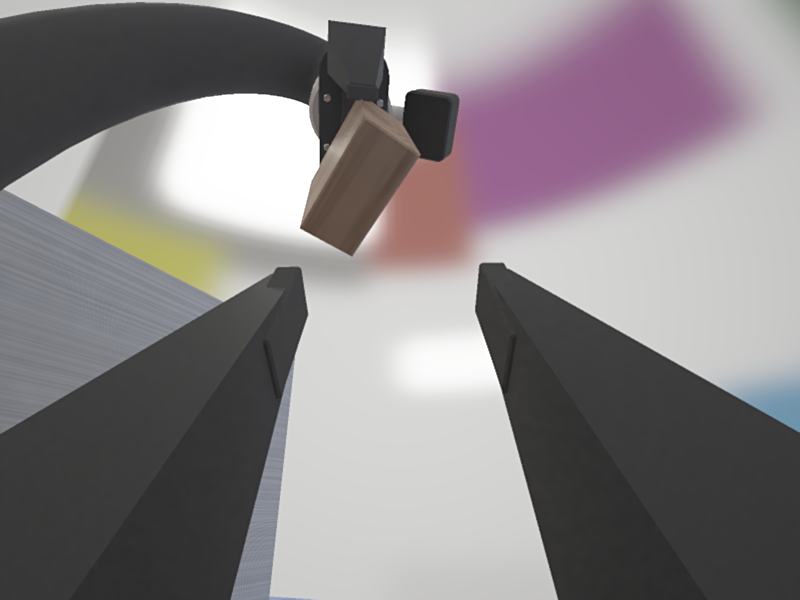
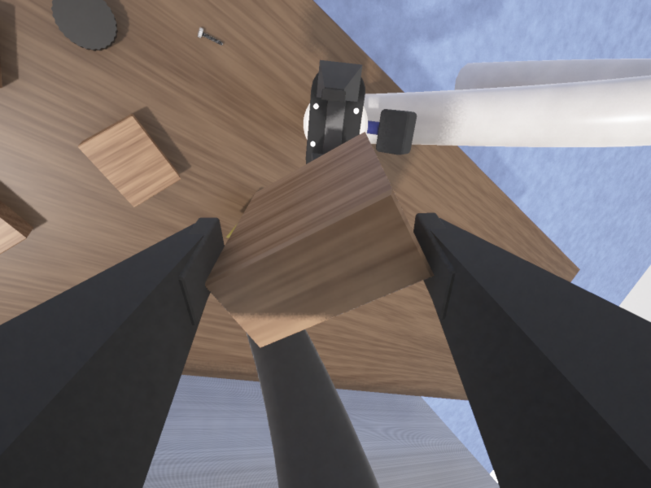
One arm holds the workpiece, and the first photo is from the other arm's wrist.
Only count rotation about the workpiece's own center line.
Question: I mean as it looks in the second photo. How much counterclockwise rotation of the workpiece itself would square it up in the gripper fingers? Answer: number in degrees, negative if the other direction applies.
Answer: -28.3

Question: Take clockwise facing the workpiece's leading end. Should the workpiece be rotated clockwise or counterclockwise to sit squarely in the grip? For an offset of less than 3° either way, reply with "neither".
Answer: Counterclockwise
